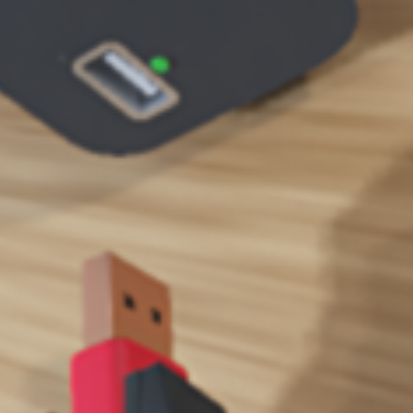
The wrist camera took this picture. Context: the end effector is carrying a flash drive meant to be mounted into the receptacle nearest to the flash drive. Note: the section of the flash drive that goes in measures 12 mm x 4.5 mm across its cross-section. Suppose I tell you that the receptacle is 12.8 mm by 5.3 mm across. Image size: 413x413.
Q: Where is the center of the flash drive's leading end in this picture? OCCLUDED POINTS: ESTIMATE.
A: [126, 273]
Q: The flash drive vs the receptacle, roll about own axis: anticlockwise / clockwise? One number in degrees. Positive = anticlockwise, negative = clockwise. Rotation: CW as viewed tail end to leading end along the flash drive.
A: 1.3
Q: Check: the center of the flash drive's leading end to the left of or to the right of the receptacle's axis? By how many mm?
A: 1.3 mm left
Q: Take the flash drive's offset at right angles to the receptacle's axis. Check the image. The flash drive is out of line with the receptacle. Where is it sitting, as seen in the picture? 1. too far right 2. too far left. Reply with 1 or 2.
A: 2
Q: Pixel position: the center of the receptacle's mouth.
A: [126, 82]
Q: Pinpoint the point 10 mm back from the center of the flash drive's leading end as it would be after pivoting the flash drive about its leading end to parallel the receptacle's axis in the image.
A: [130, 346]
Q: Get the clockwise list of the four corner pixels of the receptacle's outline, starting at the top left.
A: [79, 66], [111, 47], [172, 98], [140, 115]
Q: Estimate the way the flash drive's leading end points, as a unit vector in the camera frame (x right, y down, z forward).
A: [-0.03, -0.92, 0.39]
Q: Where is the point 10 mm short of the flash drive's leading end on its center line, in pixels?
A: [129, 347]
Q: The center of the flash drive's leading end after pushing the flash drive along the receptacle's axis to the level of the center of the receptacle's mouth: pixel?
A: [117, 96]
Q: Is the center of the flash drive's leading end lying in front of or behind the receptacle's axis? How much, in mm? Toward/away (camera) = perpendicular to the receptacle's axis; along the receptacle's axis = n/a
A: 2.7 mm behind
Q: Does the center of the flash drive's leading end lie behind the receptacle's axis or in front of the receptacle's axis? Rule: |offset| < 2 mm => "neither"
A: behind
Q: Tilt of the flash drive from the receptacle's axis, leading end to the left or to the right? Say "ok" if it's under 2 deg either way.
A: ok
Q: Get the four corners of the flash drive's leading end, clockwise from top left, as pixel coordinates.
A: [80, 261], [108, 248], [170, 285], [142, 296]
